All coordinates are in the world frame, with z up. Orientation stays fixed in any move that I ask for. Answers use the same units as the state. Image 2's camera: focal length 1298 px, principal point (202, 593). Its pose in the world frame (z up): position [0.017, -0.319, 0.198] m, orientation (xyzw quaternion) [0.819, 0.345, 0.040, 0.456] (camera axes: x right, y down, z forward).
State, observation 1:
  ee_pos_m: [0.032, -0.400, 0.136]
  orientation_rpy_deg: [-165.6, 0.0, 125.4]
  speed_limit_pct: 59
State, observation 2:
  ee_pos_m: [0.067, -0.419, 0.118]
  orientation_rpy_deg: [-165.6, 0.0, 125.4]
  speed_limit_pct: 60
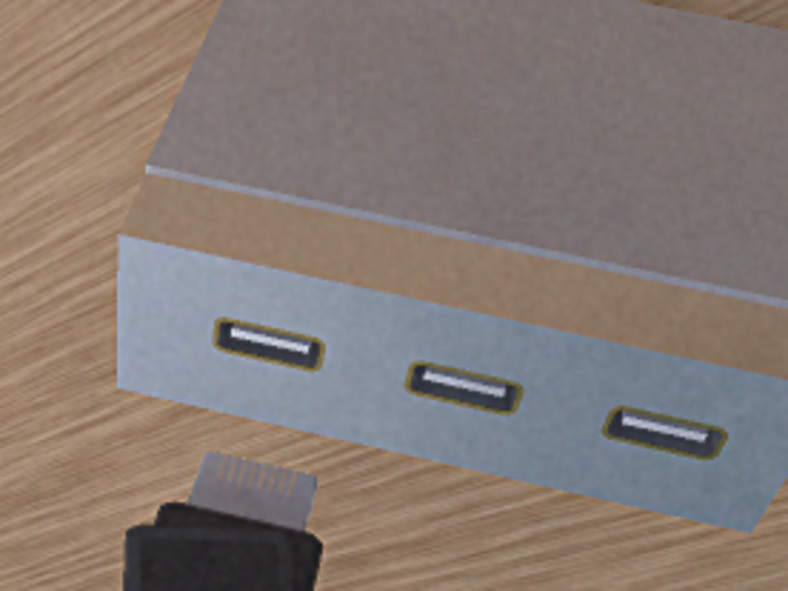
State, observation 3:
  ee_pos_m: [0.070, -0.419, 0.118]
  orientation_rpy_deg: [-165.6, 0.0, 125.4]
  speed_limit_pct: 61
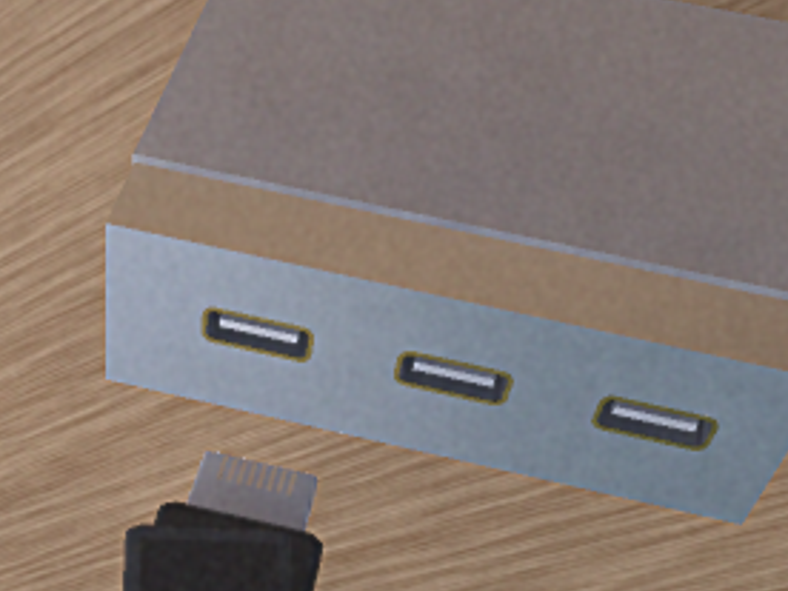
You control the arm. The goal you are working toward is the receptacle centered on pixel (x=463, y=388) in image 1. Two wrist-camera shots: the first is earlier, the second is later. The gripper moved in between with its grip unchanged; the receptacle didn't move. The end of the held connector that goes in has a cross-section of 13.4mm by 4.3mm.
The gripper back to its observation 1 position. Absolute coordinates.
[0.032, -0.400, 0.136]
